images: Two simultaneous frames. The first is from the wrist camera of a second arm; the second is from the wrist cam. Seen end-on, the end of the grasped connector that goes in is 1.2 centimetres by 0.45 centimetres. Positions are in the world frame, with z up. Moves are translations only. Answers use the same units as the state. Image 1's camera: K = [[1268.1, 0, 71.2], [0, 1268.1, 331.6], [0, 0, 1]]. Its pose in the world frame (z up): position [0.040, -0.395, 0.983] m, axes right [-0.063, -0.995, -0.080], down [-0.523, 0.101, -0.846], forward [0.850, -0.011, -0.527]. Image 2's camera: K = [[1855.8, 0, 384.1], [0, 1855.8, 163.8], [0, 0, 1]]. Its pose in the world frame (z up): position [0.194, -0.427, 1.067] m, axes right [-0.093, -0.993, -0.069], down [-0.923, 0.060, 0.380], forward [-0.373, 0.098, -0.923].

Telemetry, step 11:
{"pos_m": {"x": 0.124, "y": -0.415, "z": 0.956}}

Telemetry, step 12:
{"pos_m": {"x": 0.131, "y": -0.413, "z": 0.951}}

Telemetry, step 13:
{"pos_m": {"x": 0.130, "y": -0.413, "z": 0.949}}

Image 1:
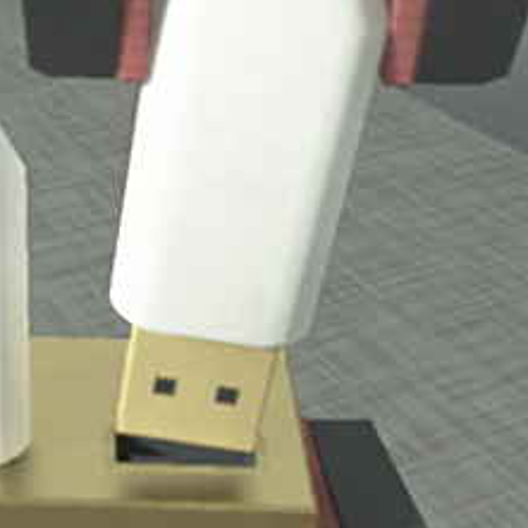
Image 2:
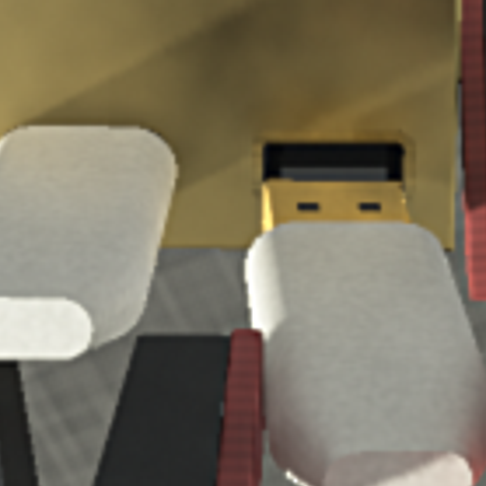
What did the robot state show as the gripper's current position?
{"x": 0.130, "y": -0.413, "z": 0.949}

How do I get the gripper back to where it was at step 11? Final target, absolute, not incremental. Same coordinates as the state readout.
{"x": 0.124, "y": -0.415, "z": 0.956}
